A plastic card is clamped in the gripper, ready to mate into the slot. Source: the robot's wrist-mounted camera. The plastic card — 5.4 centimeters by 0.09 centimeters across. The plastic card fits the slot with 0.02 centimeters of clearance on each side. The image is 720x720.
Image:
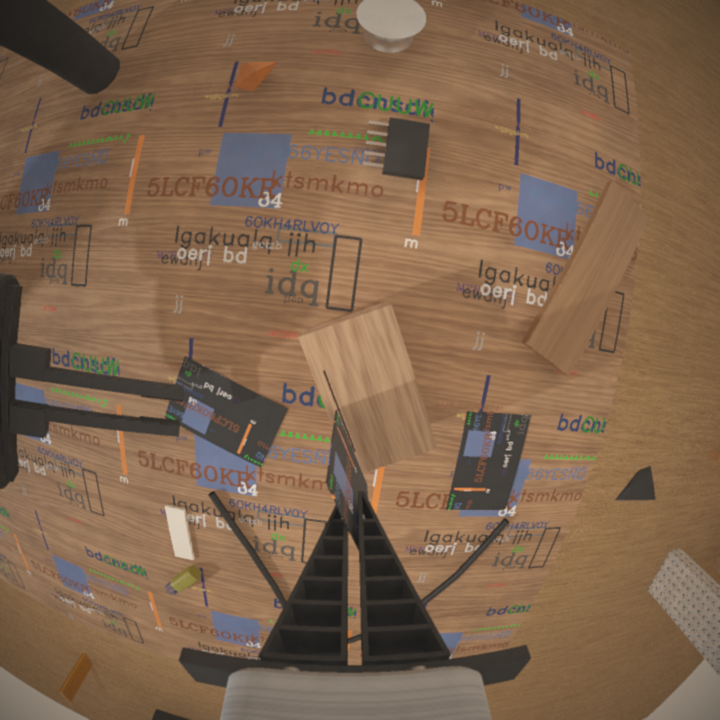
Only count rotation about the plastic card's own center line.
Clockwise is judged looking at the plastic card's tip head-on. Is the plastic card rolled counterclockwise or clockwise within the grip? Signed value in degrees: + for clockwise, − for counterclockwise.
19.9
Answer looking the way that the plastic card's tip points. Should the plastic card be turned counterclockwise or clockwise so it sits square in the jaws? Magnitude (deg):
19.9° clockwise
